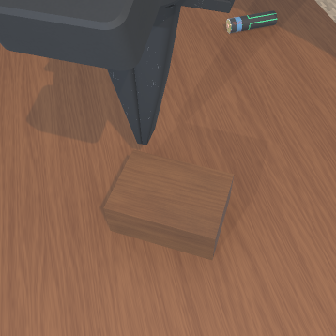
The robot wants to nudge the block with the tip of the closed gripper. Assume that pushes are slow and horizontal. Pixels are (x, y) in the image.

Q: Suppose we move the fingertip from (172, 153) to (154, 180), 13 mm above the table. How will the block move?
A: It slides, and turns counterclockwise by about 20° (seen from above).

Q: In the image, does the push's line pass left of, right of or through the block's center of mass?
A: Left of it

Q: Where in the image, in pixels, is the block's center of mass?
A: (171, 202)

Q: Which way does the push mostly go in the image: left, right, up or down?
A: down
